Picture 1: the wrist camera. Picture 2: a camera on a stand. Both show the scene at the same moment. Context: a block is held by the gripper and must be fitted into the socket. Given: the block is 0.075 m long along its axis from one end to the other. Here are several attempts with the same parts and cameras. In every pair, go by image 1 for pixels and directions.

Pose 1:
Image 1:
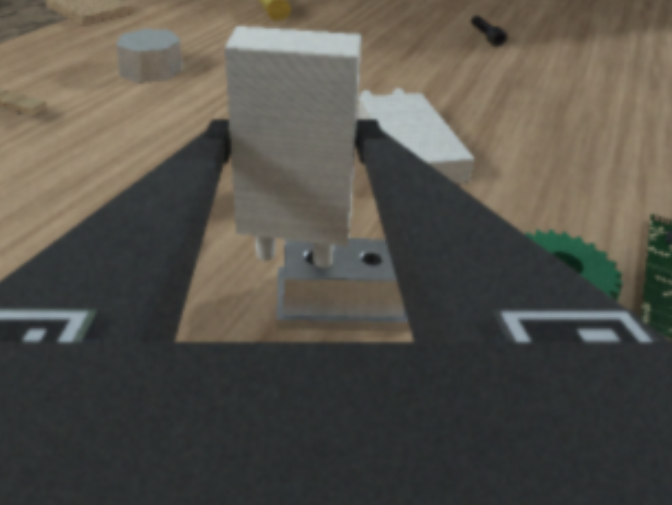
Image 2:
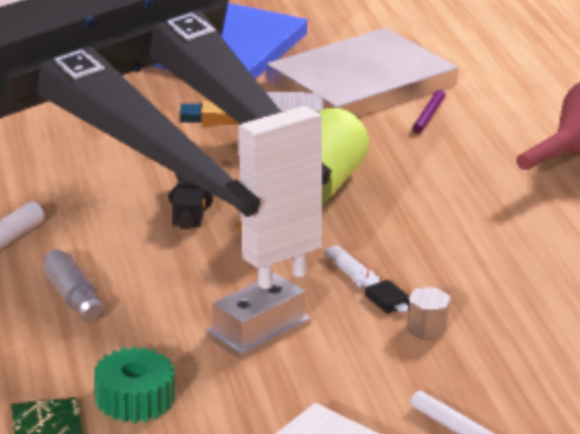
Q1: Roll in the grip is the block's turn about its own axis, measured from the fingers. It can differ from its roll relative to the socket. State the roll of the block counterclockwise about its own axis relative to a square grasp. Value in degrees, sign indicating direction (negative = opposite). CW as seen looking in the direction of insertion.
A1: -8.7
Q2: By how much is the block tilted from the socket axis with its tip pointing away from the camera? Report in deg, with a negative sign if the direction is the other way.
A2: 5.8
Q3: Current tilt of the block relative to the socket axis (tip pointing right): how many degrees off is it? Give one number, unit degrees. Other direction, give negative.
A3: 1.0
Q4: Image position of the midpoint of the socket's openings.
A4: (343, 257)

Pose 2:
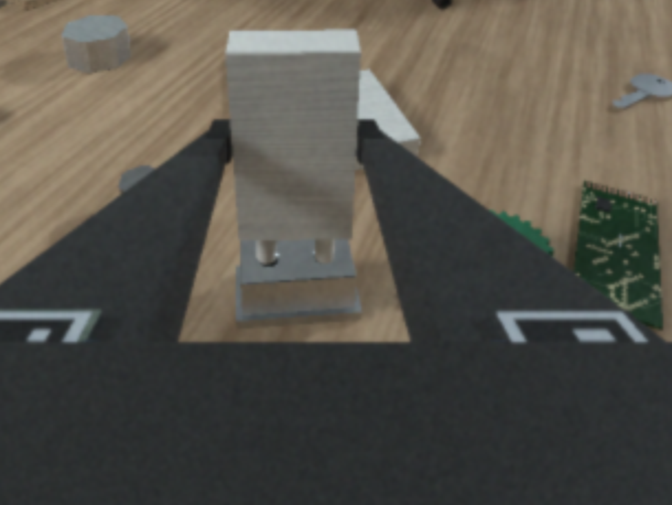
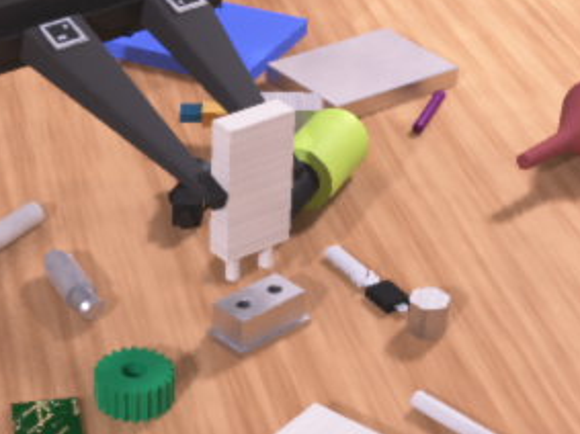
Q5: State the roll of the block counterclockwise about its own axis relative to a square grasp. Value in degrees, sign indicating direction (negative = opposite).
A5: 0.0
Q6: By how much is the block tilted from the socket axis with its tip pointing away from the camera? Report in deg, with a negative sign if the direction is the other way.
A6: 0.3
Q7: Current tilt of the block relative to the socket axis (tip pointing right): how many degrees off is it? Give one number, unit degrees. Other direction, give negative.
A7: 0.5
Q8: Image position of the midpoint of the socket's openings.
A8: (296, 257)

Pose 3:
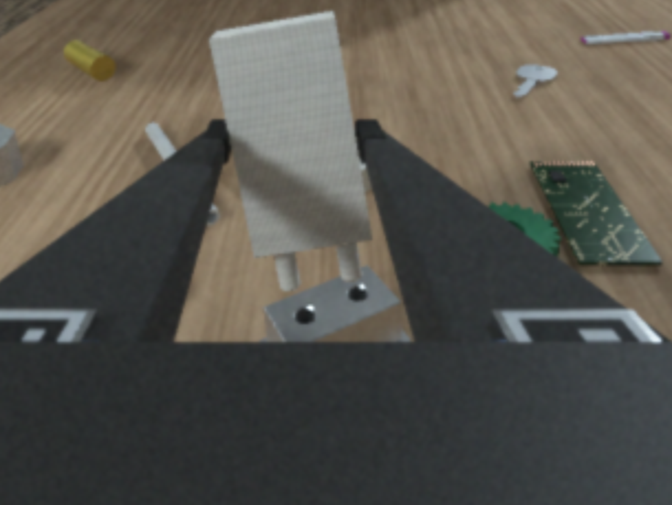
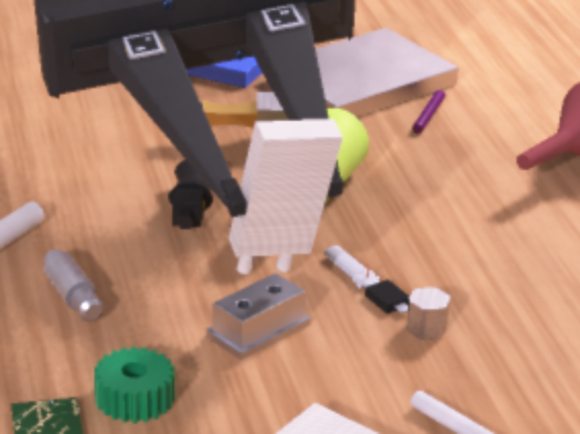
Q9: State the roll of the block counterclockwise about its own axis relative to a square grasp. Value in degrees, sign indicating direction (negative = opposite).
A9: -1.9
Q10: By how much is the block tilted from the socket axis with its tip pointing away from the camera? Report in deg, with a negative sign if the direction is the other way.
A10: -10.9
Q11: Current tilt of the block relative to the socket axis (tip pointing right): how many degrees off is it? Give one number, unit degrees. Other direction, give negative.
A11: 6.1
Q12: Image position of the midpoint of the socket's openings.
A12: (331, 303)
